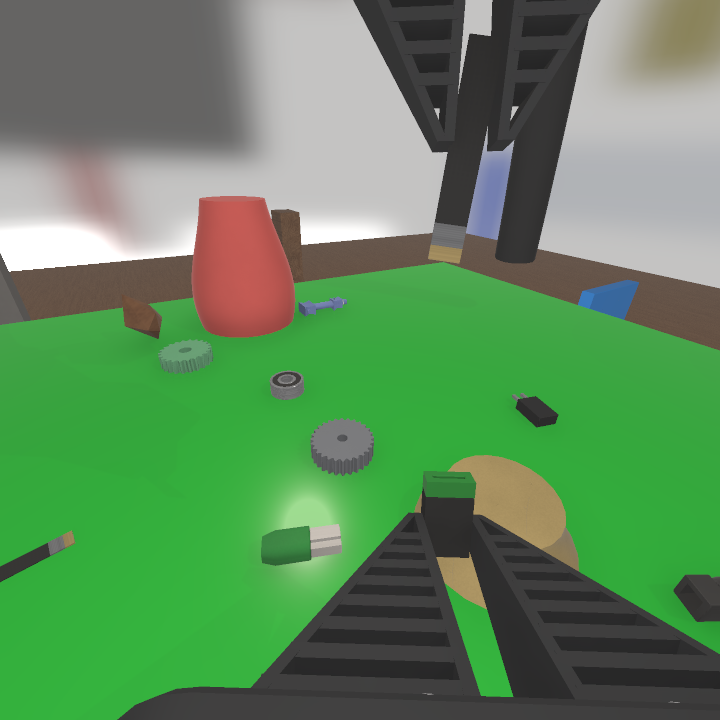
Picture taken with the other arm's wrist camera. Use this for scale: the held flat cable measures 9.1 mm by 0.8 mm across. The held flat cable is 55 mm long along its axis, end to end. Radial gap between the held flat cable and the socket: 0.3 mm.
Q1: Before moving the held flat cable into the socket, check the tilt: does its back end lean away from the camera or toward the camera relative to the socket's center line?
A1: Toward

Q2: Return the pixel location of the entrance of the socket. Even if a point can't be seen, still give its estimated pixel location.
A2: [449, 476]

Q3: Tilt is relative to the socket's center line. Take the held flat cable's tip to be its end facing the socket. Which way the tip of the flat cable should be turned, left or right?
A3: It should be turned to the right.

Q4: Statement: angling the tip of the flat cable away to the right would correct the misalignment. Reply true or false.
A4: true

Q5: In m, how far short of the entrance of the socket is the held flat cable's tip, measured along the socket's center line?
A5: 0.0643 m

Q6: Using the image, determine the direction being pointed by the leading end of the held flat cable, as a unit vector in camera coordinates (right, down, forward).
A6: [-0.14, 0.95, 0.26]

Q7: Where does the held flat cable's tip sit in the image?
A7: [443, 261]

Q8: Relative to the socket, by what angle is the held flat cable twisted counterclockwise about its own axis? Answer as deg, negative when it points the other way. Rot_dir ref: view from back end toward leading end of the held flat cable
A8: -2

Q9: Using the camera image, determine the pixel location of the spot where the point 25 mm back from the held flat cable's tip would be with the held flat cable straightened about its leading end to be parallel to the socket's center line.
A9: [449, 167]

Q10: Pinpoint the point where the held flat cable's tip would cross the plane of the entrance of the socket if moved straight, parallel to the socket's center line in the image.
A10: [429, 465]

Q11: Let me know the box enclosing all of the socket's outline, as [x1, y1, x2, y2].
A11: [433, 475, 465, 478]

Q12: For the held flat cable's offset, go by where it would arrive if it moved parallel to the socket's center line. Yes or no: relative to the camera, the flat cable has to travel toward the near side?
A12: Yes

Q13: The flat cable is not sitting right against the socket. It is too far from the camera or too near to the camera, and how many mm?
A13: Too far from the camera, by 5.7 mm.

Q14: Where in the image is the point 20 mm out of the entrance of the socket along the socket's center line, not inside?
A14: [454, 415]
